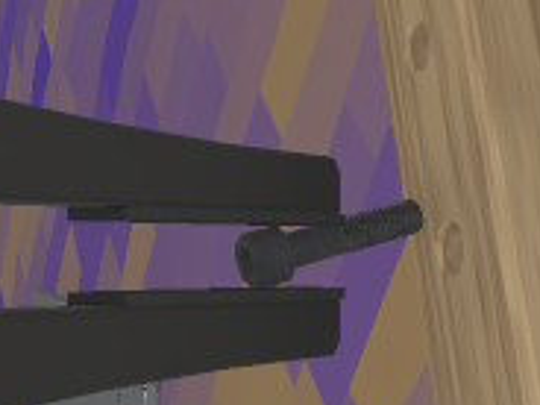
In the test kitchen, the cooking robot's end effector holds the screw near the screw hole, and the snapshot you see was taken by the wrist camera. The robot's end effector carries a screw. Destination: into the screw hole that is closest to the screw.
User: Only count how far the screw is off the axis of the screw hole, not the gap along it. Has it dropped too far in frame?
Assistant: No
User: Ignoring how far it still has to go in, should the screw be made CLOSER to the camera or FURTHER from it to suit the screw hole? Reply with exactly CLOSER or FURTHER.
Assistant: CLOSER
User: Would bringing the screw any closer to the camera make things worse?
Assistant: No
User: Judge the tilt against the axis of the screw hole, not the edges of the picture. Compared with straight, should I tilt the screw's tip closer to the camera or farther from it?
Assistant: Closer to the camera.
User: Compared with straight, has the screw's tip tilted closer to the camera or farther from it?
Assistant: Farther from the camera.
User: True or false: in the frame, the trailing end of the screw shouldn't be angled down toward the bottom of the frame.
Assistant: True
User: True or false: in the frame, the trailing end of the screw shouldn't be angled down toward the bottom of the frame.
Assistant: True
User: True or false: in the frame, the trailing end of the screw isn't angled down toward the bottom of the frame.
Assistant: False
